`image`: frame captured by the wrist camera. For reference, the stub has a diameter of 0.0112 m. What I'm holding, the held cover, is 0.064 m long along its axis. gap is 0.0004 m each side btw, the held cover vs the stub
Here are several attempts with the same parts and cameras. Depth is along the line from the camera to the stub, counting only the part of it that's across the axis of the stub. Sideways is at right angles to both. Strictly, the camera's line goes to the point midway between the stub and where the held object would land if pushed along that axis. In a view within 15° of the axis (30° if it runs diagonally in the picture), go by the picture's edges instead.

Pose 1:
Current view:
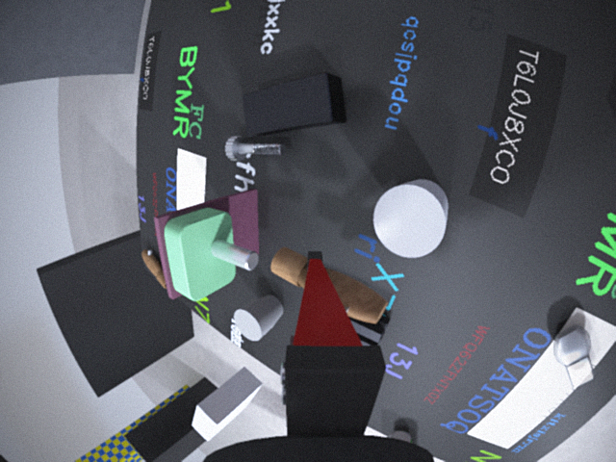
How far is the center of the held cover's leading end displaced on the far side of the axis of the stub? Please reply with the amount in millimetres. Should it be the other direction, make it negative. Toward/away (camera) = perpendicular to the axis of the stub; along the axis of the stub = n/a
9
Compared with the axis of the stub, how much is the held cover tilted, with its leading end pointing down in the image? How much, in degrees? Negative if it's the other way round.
-9
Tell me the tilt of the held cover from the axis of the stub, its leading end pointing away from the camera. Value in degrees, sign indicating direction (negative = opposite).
-5
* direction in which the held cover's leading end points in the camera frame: [-0.82, -0.38, 0.43]
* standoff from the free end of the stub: 11 mm

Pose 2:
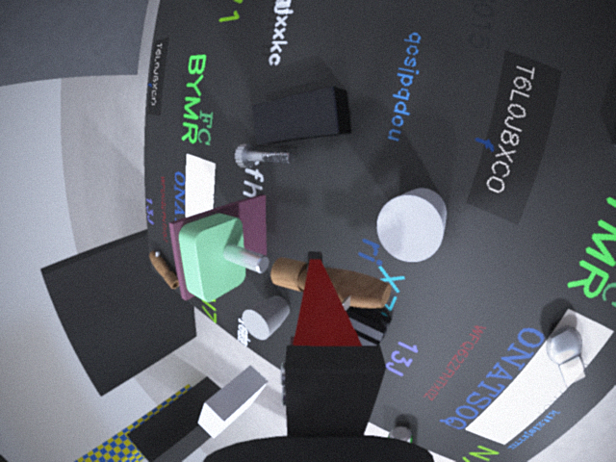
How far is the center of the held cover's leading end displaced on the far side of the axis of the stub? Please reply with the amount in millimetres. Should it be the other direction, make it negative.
0
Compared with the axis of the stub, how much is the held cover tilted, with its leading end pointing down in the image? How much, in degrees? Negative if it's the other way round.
5
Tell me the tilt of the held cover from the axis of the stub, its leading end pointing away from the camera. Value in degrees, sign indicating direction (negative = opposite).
3
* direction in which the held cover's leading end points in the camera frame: [-0.84, -0.12, 0.53]
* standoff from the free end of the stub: 12 mm

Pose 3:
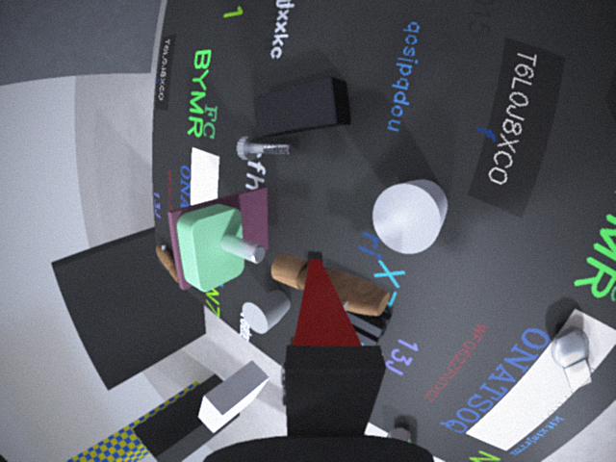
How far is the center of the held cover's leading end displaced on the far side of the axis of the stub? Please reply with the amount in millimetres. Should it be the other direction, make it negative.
3
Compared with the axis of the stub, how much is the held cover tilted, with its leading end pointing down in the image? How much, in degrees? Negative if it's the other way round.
0
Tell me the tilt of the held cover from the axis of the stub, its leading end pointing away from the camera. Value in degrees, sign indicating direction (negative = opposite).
0
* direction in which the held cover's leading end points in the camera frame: [-0.81, -0.23, 0.53]
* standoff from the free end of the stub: 15 mm

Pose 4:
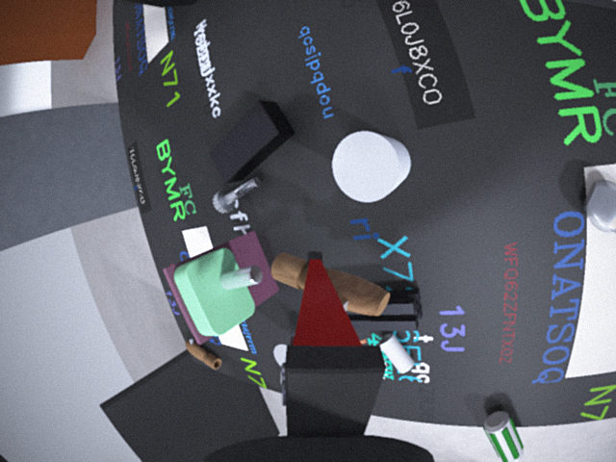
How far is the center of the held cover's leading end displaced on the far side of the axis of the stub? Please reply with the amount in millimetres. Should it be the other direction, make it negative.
8
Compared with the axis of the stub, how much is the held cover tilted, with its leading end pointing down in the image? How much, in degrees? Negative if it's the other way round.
-28
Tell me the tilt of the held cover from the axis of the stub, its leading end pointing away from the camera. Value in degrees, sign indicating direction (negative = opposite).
-3
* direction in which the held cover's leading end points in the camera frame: [-0.81, -0.23, 0.53]
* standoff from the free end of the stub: 13 mm

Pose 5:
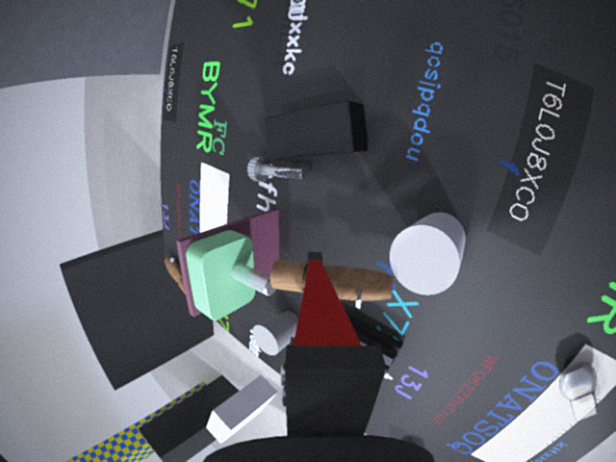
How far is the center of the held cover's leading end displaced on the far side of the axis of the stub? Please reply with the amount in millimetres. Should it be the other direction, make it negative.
-7
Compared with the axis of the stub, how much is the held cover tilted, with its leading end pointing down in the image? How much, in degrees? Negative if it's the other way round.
15
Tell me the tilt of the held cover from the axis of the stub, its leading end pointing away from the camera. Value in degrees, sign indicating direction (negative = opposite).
-13
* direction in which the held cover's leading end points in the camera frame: [-0.95, -0.07, 0.29]
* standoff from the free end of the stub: 4 mm

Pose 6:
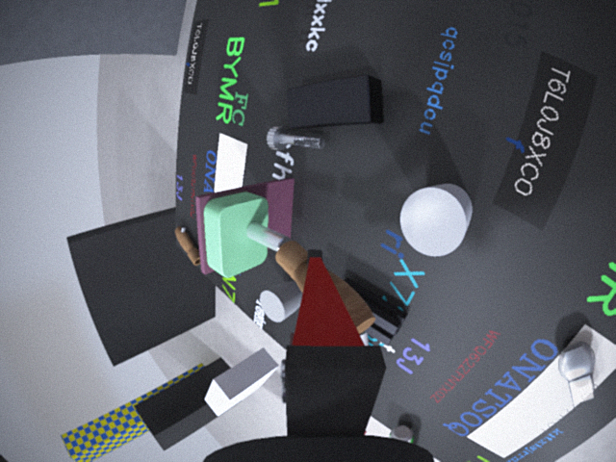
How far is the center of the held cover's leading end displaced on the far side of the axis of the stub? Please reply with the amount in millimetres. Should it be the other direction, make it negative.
-4
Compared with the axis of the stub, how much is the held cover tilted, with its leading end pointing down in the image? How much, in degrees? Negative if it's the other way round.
-15
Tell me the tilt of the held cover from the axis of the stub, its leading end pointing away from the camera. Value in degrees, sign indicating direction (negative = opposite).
5
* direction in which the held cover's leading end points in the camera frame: [-0.59, -0.51, 0.63]
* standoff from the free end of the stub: 7 mm

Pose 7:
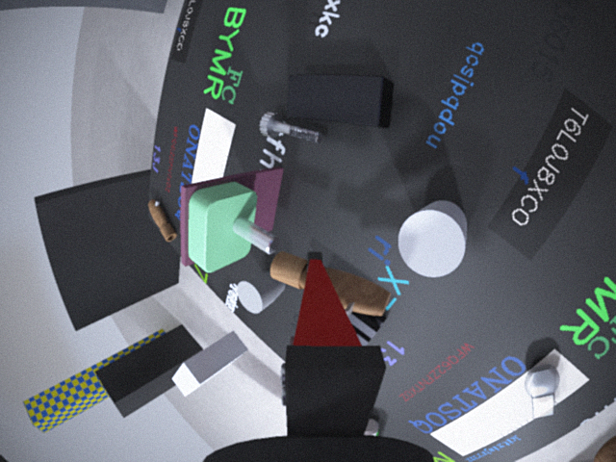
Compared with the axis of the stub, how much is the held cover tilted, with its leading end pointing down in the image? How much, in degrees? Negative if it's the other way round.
10
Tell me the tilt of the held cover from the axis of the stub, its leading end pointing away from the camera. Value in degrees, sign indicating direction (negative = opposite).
0
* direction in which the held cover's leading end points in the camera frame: [-0.87, -0.27, 0.40]
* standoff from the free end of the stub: 8 mm

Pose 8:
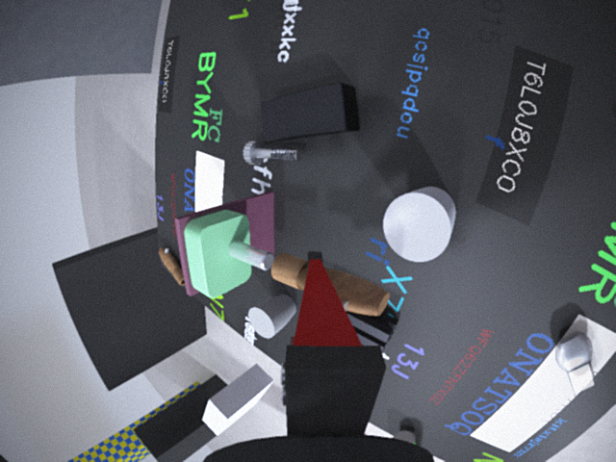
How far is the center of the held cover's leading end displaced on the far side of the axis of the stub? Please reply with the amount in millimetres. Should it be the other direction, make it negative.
0
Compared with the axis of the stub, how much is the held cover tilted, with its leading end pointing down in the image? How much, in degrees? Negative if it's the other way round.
0
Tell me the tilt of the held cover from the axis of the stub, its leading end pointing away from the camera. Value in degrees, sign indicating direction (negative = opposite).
0
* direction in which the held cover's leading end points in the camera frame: [-0.81, -0.23, 0.53]
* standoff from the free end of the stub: 9 mm
